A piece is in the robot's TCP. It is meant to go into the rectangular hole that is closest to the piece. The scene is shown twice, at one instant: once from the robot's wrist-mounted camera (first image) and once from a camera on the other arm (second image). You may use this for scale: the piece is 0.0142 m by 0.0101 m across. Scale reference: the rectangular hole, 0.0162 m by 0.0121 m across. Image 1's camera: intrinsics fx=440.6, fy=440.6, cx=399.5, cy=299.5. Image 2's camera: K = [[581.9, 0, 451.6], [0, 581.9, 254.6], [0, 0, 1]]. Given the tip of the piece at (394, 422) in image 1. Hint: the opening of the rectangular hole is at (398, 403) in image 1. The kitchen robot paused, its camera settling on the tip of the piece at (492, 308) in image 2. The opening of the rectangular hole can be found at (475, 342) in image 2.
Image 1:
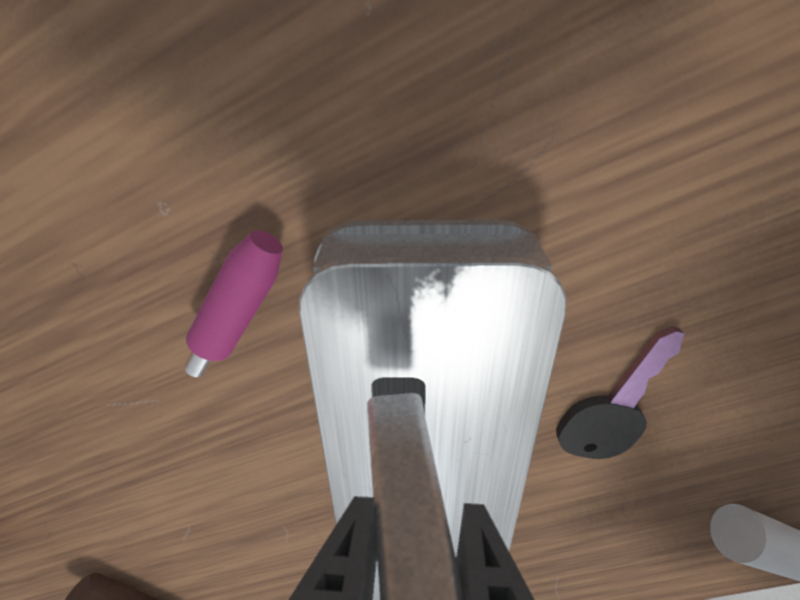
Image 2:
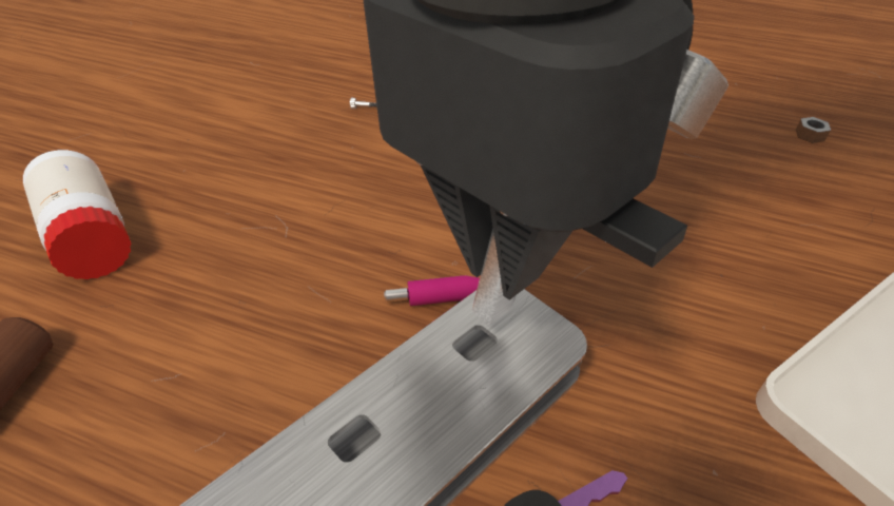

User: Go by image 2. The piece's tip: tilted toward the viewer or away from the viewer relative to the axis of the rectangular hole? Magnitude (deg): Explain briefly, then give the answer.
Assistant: If it were straight, the piece would be seen about 41° from end-on
It's seen about 38° from end-on
Its tail end leans 41 - 38 = 3° toward the viewer, so its tip points away from the viewer
So: Away, 3°
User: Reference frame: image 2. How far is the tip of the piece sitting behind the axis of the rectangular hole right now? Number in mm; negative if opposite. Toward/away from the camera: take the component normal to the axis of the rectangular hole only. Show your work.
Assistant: Image 2: tip at (492, 308), rectangular hole at (475, 342)
Image 1: tip at (394, 422), rectangular hole at (398, 403)
Let g be the gap along the axis, d the offset away from image 2's camera, and s the offset to the right in image 2
s ≈ 5.4 mm
In image 2 it looks 13.4 mm out along the axis: 0.61 g + 0.79 d - 0.02 s = 13.4
In image 1 it looks 3.5 mm out along the axis: 0.73 g - 0.51 d - 0.45 s = 3.5
Solving: g = 13.0 mm, d = 7.0 mm
So: 7.0
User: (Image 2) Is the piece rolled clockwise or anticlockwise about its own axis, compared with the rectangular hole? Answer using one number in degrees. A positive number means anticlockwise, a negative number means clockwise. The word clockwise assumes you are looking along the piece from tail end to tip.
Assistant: -1
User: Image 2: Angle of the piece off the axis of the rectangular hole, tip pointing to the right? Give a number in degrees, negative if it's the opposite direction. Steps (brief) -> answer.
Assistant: Tip at (492, 308)
10 mm back along its center line: (497, 291)
If it were straight, that would be at (493, 290)
The difference has a component of 3.3 px to the right
At about 2.74 px/mm, that's 3.3 / 2.74 = 1.2 mm
Its tail end leans asin(1.2 / 10) = 7° that way, so its tip points to the left
So: -7
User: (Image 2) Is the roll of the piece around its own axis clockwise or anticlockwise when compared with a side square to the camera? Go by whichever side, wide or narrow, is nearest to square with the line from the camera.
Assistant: Clockwise
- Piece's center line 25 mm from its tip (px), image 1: (413, 556)
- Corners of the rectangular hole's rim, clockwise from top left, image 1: (370, 377), (426, 377), (425, 427), (373, 427)
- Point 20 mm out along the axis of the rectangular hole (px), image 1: (396, 484)
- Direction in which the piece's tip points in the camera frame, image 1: [-0.11, -0.52, 0.84]
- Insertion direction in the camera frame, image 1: [0.02, -0.56, 0.83]
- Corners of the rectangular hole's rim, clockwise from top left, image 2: (449, 345), (478, 322), (500, 340), (471, 363)
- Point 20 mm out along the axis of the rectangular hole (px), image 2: (477, 308)
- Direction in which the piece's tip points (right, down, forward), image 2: [-0.13, 0.66, 0.74]
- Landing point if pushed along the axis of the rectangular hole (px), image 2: (490, 329)
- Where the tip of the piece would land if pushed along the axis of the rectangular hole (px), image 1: (396, 374)
